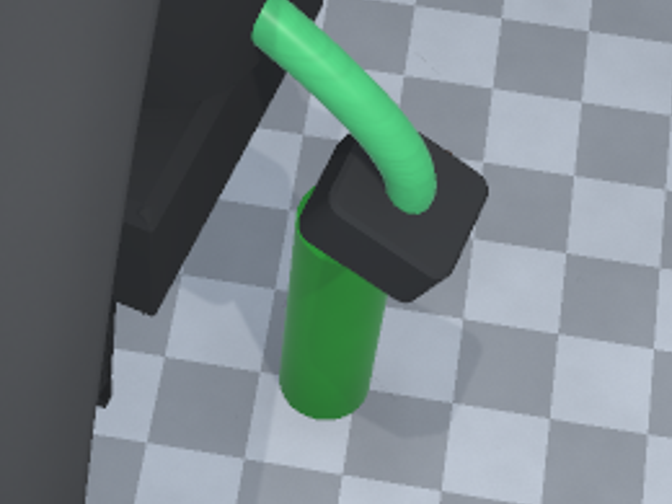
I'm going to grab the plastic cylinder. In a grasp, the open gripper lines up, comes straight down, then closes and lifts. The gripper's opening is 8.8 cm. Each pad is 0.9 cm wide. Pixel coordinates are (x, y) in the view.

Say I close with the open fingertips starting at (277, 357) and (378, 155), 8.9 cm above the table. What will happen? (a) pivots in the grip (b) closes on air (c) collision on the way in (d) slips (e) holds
e
